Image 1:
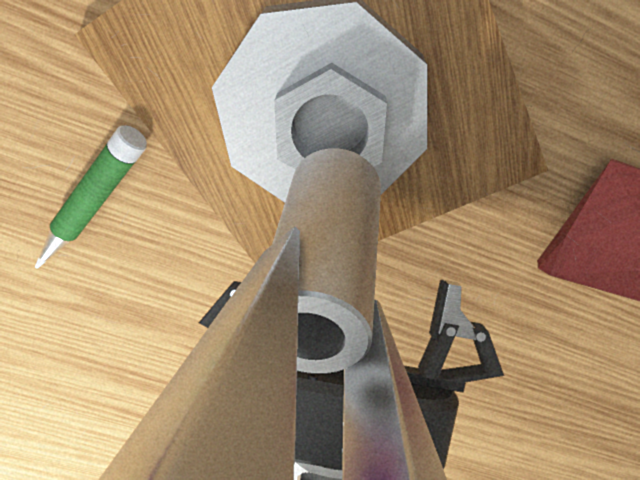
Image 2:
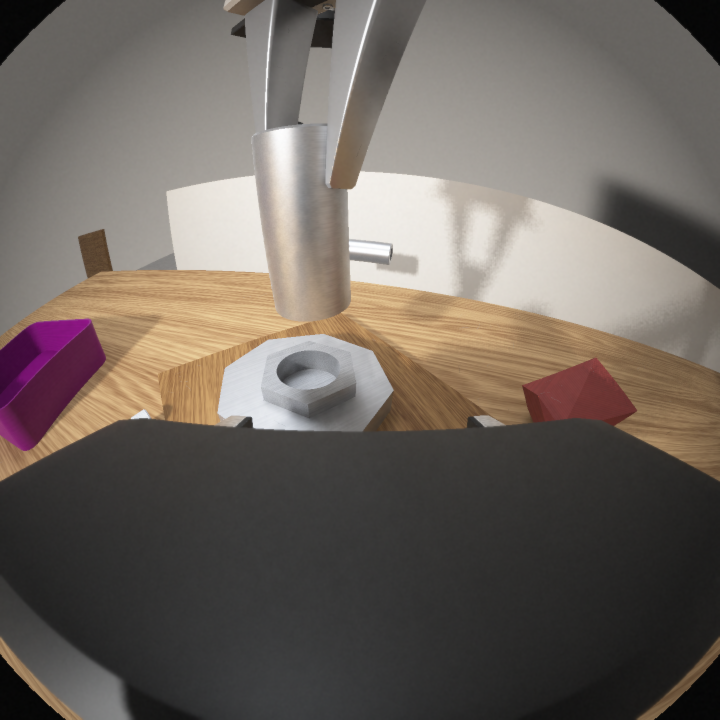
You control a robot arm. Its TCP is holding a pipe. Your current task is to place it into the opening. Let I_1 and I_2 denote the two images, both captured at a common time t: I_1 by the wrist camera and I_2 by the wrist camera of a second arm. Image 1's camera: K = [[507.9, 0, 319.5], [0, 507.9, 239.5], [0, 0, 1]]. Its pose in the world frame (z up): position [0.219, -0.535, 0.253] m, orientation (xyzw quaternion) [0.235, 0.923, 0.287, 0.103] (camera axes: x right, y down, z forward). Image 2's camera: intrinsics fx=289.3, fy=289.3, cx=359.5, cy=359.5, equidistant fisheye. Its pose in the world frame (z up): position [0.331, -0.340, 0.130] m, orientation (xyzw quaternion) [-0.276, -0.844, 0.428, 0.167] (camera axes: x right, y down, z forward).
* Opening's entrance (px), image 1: (329, 132)
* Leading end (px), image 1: (336, 187)
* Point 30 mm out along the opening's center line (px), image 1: (326, 162)
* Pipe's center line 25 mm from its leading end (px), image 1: (329, 226)
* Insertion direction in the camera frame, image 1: [0.05, -0.58, 0.81]
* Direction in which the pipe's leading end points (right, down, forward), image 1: [0.12, -0.64, 0.76]
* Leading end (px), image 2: (313, 301)
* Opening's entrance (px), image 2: (308, 368)
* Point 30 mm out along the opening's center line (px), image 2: (305, 320)
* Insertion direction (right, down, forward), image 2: [-0.05, 0.81, 0.58]
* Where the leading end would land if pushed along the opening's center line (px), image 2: (316, 373)
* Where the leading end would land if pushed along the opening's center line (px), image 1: (338, 142)
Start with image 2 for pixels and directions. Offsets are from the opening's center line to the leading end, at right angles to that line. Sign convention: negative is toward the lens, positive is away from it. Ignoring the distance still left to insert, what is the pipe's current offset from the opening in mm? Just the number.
-5
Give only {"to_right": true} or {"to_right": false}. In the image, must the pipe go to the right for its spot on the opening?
{"to_right": false}
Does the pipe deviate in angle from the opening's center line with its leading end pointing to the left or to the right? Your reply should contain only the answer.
Right
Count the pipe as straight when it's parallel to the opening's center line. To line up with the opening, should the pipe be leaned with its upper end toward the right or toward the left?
Its upper end should be leaned toward the right.
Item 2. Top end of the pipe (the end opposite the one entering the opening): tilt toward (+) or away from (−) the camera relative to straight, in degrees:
4.3°
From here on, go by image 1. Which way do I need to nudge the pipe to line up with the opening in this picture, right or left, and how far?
Left, 5 mm
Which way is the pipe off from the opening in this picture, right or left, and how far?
Right, 5 mm
